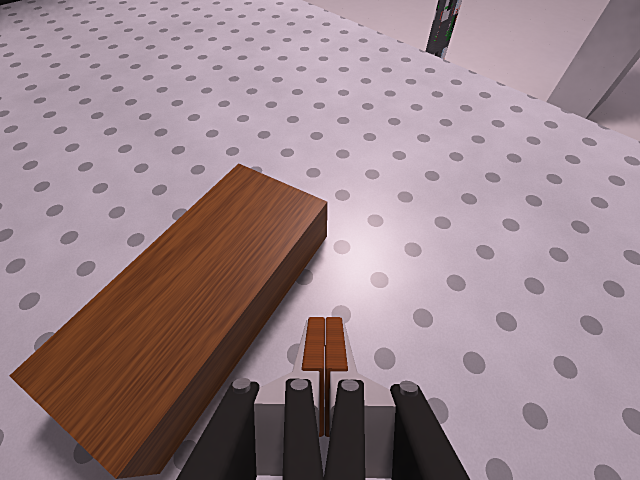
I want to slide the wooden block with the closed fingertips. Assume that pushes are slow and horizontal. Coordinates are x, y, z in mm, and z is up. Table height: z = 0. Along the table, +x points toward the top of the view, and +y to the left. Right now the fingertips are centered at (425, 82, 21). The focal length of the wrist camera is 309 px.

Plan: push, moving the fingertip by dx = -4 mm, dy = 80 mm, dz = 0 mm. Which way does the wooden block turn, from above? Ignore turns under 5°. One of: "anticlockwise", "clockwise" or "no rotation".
clockwise
